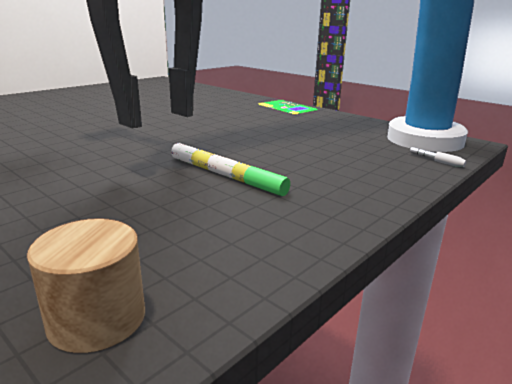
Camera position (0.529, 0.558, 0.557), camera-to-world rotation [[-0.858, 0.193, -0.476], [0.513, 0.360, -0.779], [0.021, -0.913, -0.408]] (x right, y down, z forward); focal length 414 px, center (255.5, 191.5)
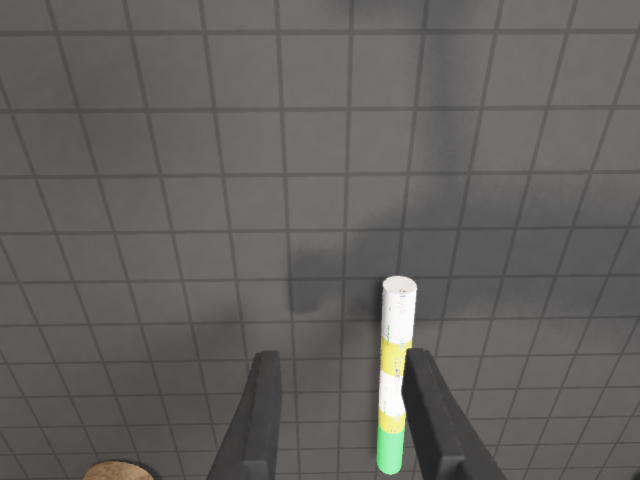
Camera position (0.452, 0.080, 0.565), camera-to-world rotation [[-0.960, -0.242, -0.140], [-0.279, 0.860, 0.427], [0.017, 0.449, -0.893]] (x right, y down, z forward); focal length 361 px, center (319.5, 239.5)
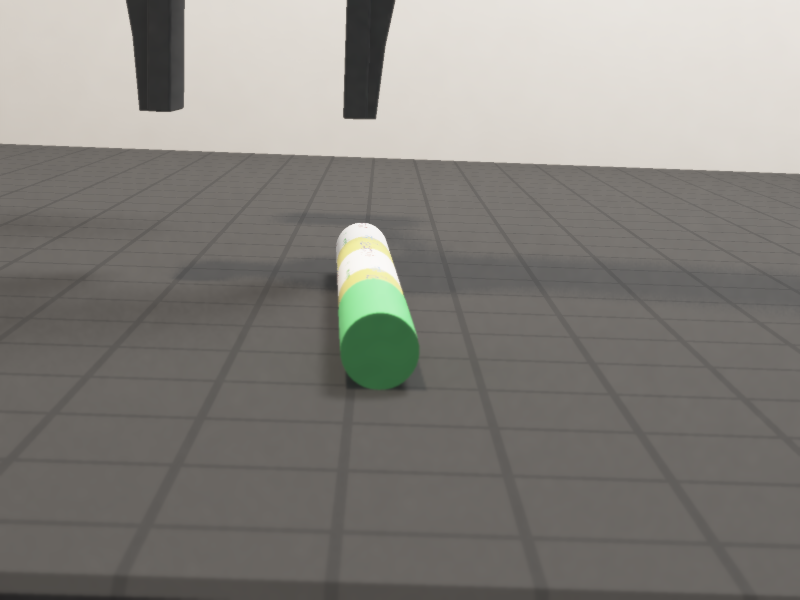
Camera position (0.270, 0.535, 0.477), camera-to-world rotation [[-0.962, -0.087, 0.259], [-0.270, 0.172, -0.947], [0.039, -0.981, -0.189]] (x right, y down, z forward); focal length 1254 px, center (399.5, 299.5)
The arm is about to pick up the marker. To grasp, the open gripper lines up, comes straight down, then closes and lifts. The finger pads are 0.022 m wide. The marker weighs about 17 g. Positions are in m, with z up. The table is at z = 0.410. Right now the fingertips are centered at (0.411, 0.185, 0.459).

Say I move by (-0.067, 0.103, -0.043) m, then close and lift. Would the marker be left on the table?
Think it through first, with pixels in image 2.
Open fingertips: (348, 451) and (423, 450)
Their height above the table: 0.006 m
Way in: clear.
The fingers overlap it by 0.010 m from their tips.
Width at the pads: 0.015 m
Once gripped, the pads press on it head-on.
Weight: about 17 g
Center of mass: (393, 387), 0.062 m horizontally from the middle of where it's gripped
The pads can hold that.
Answer: No.

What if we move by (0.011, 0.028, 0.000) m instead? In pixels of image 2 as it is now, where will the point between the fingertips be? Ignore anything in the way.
(298, 413)
